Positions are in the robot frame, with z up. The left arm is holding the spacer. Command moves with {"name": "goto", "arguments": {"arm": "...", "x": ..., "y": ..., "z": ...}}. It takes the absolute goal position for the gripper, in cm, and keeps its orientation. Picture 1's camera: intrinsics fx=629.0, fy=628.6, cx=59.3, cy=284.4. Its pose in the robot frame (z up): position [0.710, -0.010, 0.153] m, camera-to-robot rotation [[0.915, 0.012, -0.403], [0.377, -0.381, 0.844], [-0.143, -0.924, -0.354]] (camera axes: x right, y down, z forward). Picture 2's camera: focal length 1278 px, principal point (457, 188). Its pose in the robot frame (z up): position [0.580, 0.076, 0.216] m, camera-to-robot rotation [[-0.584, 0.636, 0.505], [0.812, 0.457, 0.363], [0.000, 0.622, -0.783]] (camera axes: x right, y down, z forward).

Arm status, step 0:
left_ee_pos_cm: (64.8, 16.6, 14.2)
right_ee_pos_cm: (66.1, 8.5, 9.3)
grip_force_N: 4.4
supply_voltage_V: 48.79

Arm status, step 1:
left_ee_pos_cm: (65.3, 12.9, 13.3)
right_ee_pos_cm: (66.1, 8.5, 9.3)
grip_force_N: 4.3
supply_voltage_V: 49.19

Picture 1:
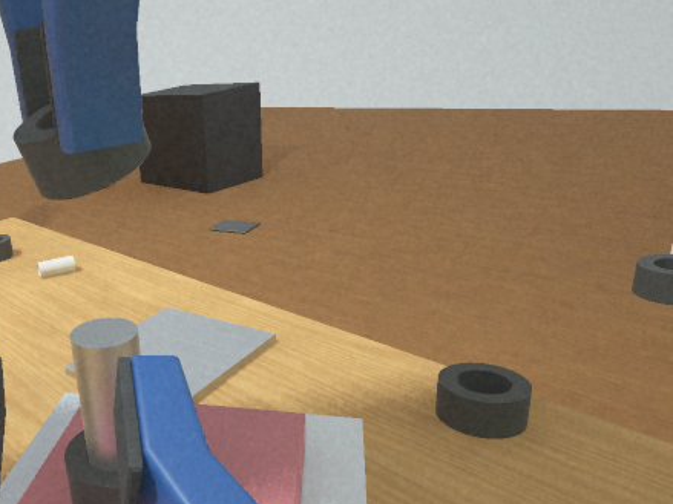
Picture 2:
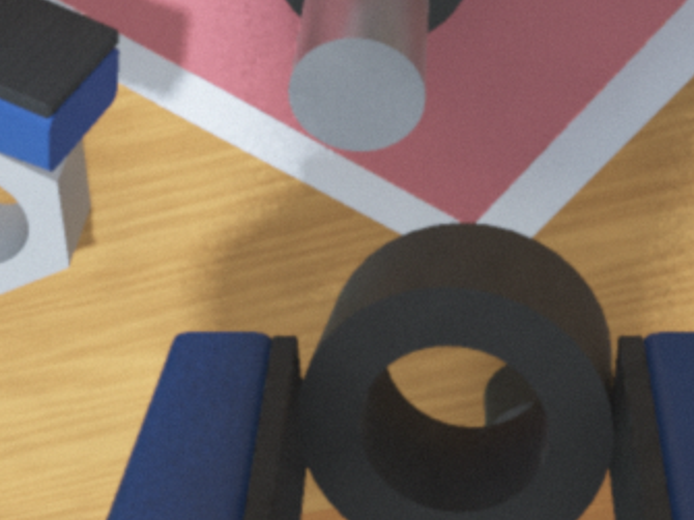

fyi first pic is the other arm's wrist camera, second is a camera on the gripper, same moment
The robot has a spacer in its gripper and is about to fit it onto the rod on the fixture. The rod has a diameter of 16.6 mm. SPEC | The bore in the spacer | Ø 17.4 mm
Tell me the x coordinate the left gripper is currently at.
65.3
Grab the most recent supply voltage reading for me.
49.19 V
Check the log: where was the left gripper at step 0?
(64.8, 16.6, 14.2)
